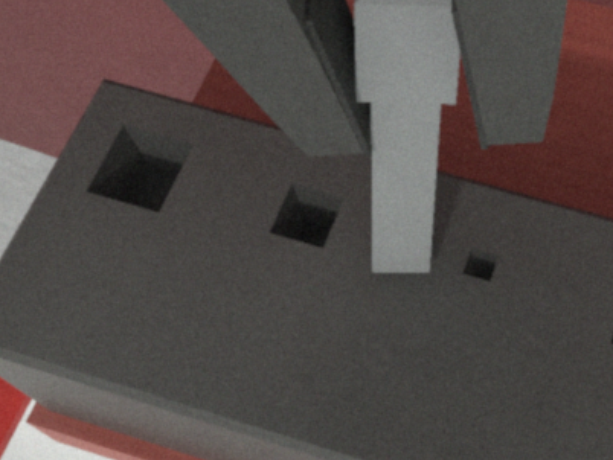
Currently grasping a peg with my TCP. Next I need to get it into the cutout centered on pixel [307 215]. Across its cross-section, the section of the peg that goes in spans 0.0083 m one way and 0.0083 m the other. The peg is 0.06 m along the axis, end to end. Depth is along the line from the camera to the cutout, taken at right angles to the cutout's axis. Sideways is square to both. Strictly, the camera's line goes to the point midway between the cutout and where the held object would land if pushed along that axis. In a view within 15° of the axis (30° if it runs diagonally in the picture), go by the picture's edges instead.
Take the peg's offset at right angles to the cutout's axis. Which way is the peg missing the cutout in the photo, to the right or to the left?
It's missing it to the right.

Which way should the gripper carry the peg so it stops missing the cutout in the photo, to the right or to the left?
It should carry it to the left.

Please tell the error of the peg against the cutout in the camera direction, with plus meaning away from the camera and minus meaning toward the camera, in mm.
-11.9 mm

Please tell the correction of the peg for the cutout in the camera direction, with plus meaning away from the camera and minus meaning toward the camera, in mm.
+11.9 mm

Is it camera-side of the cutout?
Yes.

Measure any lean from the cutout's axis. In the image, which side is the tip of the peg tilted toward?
Left

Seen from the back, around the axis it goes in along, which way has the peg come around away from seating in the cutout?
Counterclockwise

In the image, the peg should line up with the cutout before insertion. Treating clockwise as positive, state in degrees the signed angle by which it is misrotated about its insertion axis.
-19.6°

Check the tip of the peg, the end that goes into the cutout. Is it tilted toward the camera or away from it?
Toward the camera

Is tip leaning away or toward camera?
toward

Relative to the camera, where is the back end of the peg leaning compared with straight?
Away from the camera
